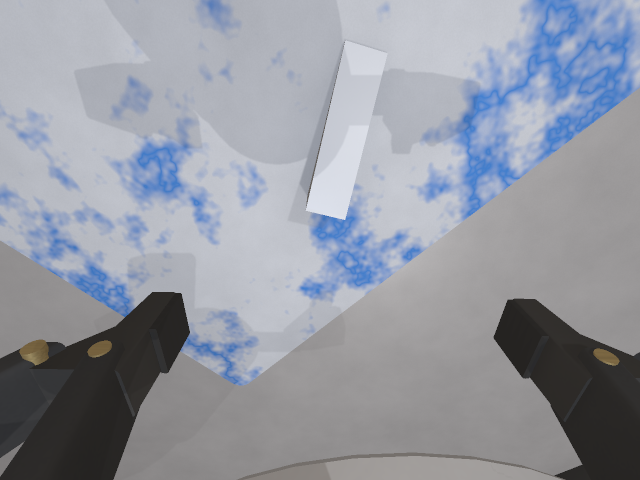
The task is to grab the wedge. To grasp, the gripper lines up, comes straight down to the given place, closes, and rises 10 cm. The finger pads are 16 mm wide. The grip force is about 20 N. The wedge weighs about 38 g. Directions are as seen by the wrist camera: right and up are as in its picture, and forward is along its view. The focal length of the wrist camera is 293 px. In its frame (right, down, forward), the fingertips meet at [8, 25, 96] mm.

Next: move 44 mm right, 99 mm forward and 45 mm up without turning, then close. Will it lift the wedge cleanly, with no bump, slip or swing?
No

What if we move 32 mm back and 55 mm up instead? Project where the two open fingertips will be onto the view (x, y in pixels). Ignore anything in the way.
[119, 95] and [587, 108]

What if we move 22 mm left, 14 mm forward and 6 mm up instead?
[144, 286] and [419, 292]
